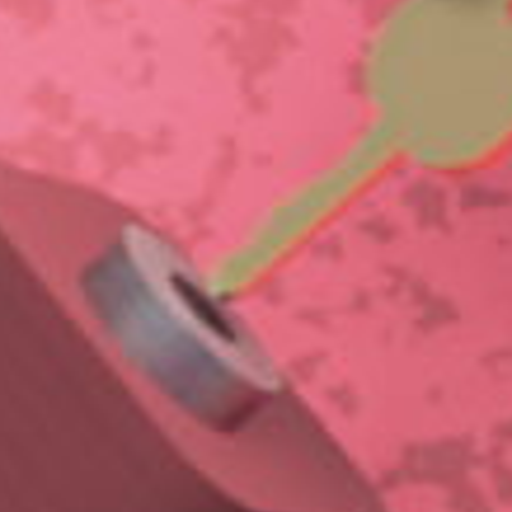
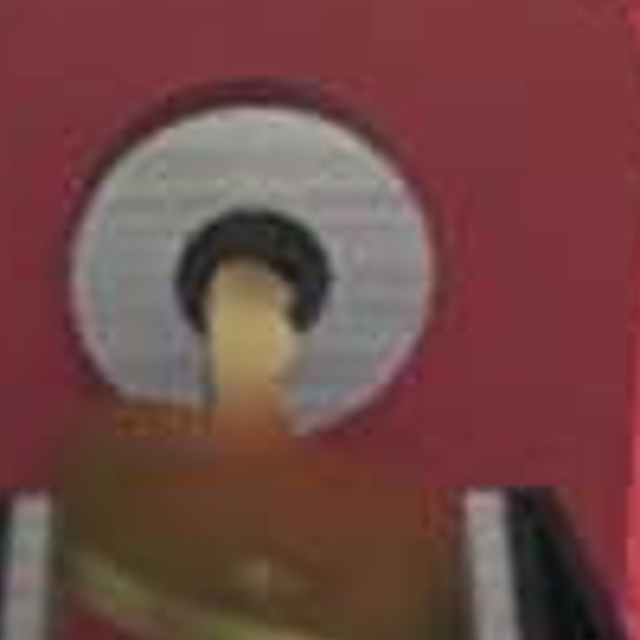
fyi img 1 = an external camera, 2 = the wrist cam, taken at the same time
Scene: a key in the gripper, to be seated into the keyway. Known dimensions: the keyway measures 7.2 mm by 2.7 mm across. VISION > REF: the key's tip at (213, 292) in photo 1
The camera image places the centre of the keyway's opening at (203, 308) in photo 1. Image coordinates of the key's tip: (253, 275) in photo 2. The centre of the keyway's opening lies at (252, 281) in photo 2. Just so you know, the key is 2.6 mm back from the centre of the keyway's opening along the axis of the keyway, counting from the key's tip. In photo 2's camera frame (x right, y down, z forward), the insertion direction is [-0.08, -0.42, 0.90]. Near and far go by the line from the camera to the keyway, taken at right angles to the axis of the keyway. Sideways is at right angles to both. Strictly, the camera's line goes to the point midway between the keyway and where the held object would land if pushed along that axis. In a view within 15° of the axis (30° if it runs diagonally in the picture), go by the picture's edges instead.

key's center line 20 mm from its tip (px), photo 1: (334, 184)
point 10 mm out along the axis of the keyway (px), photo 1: (260, 252)
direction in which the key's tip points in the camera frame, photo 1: [-0.68, 0.57, 0.45]
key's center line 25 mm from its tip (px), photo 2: (255, 413)
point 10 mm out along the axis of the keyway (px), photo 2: (260, 332)
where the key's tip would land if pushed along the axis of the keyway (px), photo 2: (252, 262)
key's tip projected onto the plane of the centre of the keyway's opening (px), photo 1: (198, 307)
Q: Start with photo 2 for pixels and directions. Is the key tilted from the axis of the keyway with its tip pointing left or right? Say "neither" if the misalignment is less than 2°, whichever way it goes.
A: right
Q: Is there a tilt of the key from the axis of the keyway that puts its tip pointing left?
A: no
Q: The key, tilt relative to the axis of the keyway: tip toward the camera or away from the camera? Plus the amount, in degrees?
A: 1° away
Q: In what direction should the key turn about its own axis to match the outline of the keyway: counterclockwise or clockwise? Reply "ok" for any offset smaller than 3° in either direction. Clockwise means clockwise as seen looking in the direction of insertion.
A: counterclockwise
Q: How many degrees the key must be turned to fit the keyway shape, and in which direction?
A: 19° counterclockwise
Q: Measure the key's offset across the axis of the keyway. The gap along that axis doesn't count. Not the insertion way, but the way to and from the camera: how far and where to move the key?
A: 2 mm farther from the camera
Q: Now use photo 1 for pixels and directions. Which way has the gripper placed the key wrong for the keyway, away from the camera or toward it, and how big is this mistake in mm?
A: Toward the camera, 1 mm.
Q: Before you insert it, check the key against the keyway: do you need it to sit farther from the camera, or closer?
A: Farther
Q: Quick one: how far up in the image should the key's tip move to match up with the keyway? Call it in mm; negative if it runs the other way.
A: 0
